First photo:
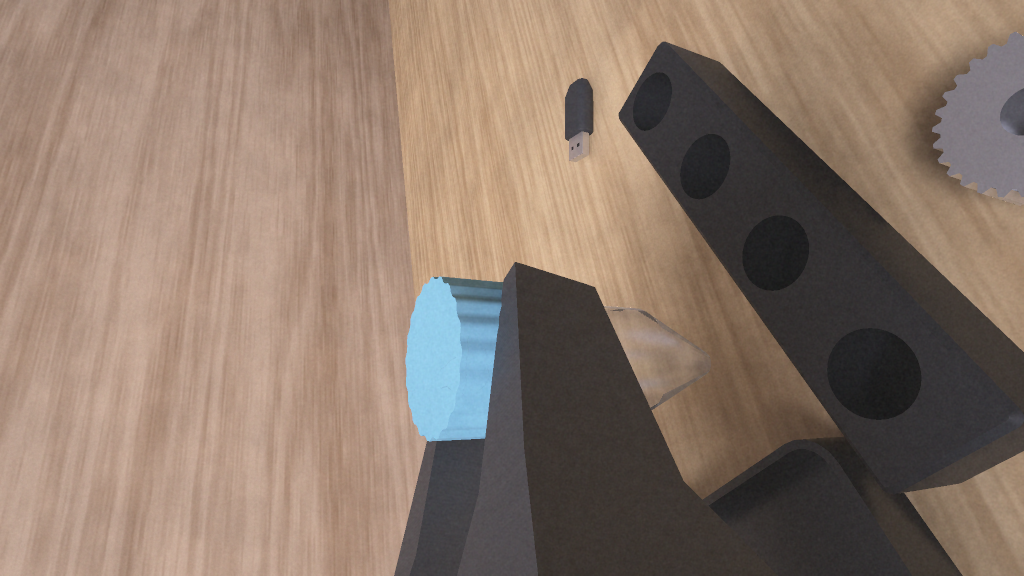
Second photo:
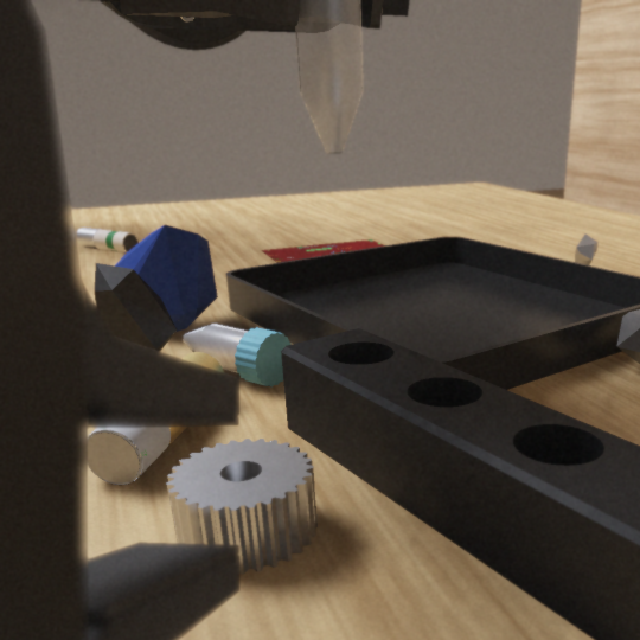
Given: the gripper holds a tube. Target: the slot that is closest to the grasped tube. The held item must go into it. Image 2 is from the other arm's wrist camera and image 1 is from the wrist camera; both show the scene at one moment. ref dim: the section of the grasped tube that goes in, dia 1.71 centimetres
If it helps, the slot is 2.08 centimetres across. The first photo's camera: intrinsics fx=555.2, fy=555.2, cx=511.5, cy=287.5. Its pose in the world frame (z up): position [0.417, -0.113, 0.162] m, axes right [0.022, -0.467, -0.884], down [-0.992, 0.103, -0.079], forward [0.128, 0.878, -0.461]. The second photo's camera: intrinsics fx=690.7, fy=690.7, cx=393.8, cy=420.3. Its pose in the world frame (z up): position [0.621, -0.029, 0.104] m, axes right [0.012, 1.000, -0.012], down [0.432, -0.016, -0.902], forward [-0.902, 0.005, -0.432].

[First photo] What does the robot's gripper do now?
Move the tube 1 mm down in the image and 5 mm away from the camera. Then guide it straight in.

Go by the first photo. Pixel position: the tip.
(701, 363)

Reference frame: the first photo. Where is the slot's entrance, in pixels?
(870, 373)

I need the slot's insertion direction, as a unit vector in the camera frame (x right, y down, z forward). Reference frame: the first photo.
[0.88, 0.08, 0.46]

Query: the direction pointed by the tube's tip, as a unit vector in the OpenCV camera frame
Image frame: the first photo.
[0.88, 0.08, 0.46]

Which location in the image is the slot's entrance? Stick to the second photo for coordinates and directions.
(361, 352)

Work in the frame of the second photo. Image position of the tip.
(334, 152)

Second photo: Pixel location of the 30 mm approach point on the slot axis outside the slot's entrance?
(357, 257)

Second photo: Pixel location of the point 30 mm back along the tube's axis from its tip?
(328, 28)

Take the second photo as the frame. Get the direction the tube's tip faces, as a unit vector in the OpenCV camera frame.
[0.01, 0.90, 0.43]

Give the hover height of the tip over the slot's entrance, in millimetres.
59 mm

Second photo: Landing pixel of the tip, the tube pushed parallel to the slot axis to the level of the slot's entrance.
(343, 354)

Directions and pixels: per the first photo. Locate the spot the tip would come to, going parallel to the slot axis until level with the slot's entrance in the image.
(896, 367)
